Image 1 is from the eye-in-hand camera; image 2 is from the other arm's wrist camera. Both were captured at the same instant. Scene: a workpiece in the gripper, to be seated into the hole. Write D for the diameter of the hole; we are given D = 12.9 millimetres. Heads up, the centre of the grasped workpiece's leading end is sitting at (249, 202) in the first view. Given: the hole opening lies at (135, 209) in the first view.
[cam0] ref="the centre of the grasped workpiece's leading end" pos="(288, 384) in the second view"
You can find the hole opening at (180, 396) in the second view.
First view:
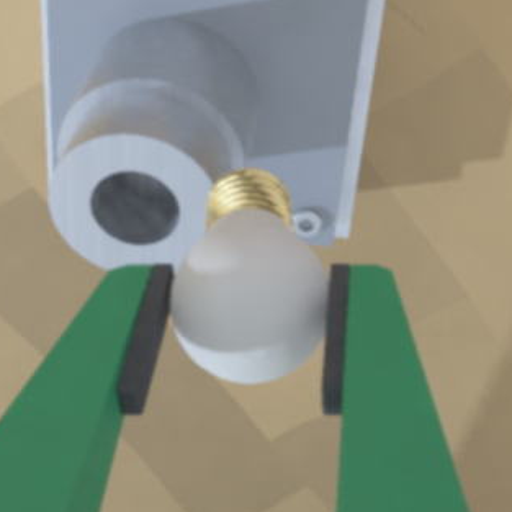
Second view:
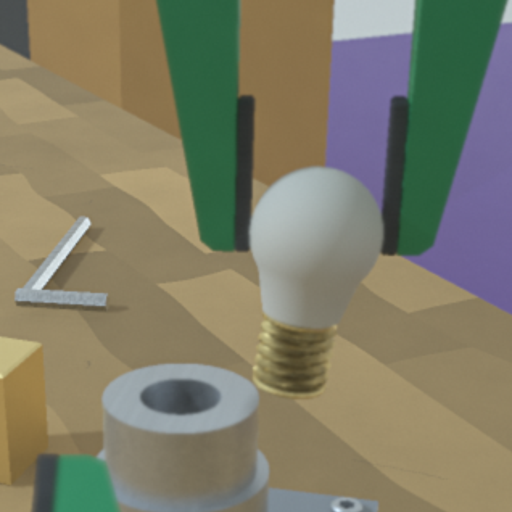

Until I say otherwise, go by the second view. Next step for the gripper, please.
Swing the workpiece's back end 7.3° left and 2.8° closer to the camera, pivoting on its leading end. Move the workpiece 16.9 mm left and 1.5 mm closer to the camera. Then guide it straight in.
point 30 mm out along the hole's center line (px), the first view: (86, 345)
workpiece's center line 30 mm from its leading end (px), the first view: (252, 328)
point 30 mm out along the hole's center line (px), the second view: (180, 213)
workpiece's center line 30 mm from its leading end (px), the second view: (322, 199)
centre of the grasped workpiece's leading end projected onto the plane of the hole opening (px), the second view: (287, 394)
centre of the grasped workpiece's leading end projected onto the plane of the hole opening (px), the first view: (250, 196)

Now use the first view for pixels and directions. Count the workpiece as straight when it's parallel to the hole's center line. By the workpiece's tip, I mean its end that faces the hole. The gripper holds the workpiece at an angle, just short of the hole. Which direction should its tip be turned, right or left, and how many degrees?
Right, 5.8 degrees

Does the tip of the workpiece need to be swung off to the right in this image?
Yes.

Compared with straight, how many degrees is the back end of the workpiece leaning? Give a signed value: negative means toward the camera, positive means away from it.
-5.2°

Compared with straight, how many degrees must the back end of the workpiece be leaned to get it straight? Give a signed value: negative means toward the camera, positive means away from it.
+5.2°

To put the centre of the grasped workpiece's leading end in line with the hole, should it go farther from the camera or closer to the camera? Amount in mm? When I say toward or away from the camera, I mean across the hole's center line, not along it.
farther, 7.5 mm

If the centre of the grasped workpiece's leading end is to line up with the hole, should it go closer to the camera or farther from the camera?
farther
